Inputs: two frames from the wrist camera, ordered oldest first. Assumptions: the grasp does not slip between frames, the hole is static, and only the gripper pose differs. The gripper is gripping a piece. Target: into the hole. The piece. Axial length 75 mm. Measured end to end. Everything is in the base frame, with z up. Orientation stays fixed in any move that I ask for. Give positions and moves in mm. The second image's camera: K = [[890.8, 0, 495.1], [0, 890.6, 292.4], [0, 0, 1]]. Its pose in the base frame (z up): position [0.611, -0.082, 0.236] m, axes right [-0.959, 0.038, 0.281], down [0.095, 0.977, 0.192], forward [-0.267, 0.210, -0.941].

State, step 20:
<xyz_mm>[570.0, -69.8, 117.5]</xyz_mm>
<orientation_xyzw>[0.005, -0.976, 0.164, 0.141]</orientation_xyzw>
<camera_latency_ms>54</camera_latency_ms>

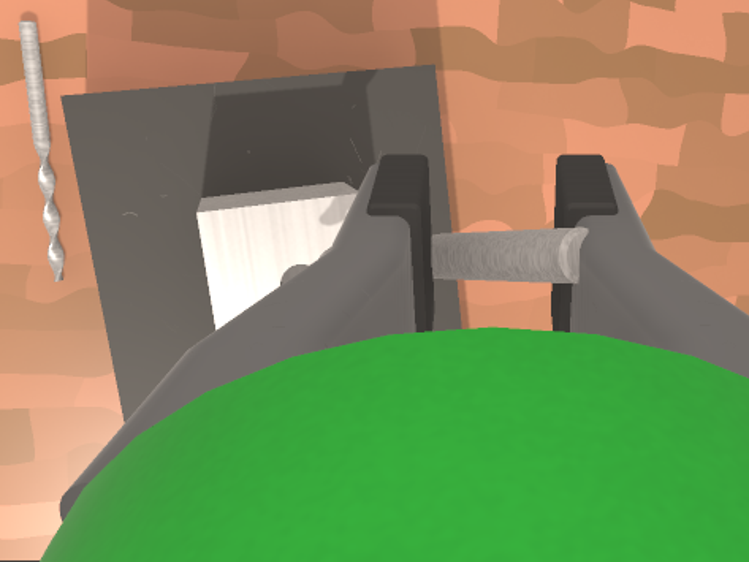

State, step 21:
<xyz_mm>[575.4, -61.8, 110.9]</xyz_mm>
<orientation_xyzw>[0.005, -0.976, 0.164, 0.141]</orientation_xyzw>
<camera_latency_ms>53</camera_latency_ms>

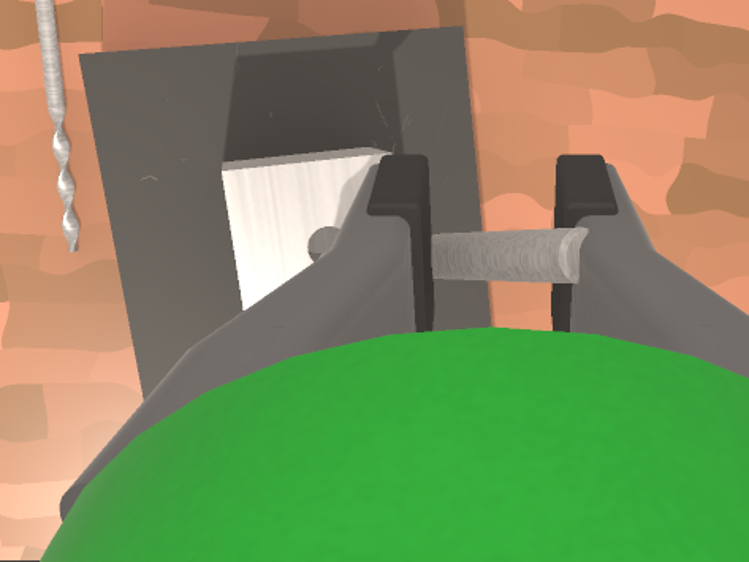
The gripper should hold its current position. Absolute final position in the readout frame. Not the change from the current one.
[575.4, -61.8, 110.9]
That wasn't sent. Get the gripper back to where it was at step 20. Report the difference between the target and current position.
[-5.4, -8.0, 6.6]
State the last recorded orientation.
[0.005, -0.976, 0.164, 0.141]
